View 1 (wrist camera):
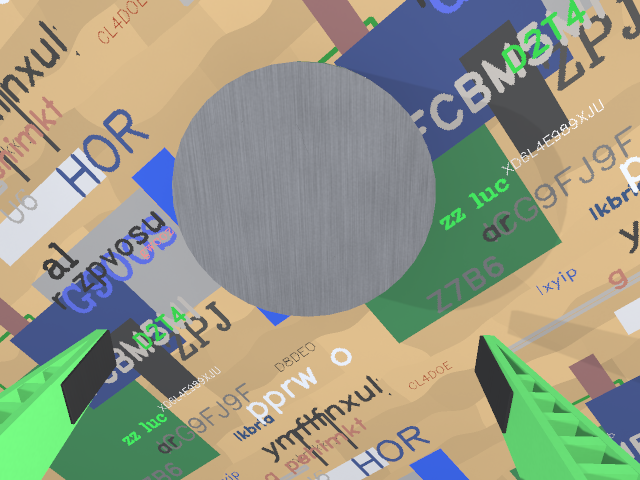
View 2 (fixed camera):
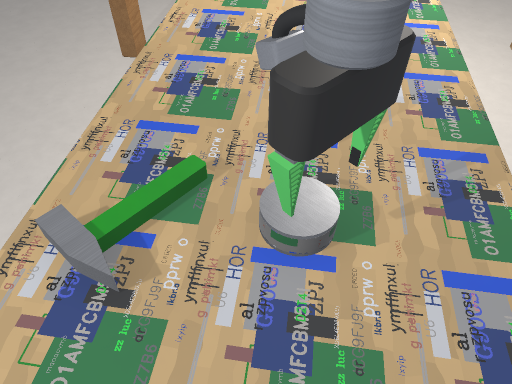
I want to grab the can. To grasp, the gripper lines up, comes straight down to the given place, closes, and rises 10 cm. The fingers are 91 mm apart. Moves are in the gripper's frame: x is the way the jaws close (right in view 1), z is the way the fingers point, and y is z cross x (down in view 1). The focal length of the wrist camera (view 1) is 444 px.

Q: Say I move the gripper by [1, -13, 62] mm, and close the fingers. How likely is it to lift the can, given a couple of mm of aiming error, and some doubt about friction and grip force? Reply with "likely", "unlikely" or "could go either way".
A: likely

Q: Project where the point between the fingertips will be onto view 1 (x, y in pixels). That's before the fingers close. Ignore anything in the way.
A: [308, 220]

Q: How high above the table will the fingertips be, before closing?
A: 18 mm

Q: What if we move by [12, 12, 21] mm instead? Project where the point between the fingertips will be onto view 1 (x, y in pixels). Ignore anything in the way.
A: [338, 341]

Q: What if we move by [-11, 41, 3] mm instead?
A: [260, 461]
